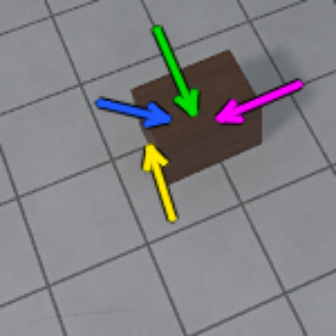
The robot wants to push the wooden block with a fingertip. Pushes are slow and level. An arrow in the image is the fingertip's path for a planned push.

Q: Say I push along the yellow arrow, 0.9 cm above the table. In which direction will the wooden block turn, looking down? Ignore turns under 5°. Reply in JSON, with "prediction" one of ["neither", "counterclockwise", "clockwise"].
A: {"prediction": "clockwise"}
